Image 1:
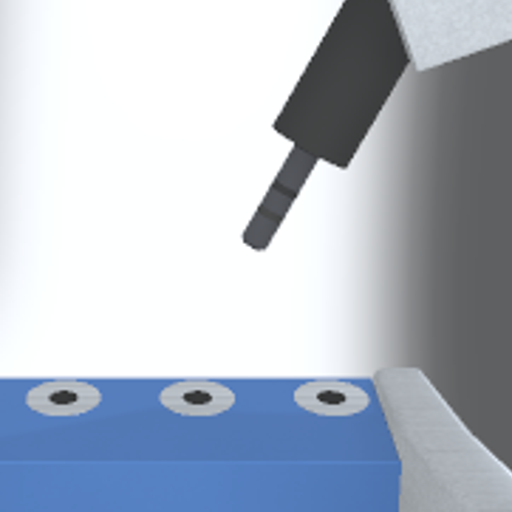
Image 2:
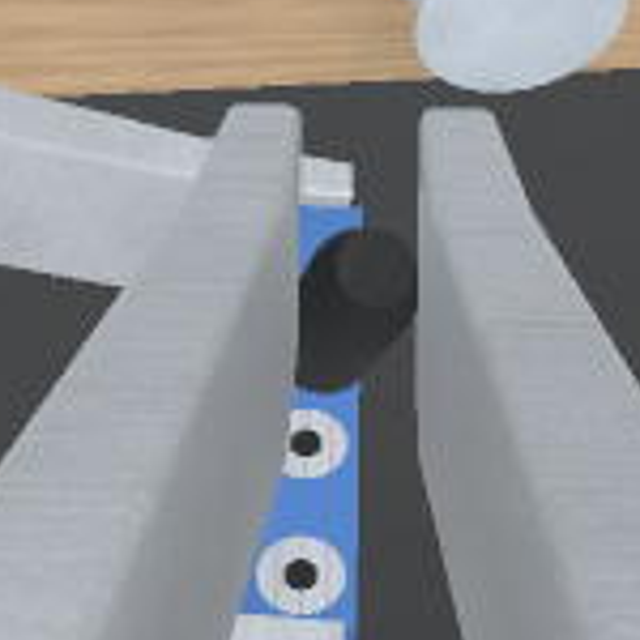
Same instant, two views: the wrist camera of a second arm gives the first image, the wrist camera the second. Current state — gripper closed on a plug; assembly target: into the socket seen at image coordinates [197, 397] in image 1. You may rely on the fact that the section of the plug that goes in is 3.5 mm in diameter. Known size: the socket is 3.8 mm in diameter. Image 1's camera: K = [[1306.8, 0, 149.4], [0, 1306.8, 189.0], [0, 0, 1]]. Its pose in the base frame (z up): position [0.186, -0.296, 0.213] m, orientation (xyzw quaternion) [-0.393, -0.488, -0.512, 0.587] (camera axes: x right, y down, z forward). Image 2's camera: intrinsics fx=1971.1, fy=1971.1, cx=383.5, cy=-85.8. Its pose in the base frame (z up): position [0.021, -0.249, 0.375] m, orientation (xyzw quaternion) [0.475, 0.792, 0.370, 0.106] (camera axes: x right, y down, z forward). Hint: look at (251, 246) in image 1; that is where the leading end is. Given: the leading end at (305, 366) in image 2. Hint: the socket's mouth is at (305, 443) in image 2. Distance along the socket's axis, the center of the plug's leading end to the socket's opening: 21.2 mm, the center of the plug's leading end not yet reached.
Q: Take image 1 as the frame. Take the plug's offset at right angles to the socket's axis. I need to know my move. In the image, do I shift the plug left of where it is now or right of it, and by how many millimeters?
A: Left of it, 6.4 mm
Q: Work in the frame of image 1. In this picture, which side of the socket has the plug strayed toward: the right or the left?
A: It has strayed toward the right.
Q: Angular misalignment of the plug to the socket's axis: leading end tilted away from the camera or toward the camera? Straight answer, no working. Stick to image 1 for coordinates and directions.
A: toward
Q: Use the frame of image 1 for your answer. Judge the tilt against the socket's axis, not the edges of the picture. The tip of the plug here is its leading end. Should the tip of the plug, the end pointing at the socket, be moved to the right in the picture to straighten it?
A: Yes
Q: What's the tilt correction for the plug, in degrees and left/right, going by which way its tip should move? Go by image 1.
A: 28° right
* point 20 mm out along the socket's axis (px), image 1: (199, 253)
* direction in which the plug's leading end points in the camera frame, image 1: [-0.48, 0.86, 0.17]
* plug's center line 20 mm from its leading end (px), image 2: (332, 329)
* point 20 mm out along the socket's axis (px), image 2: (312, 327)
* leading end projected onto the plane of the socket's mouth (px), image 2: (299, 490)
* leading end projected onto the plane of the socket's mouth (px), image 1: (247, 399)
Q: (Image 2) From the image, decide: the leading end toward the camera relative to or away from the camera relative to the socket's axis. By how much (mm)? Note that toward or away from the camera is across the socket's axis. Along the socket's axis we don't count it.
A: 6.4 mm toward
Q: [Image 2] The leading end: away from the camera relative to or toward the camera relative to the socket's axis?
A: toward
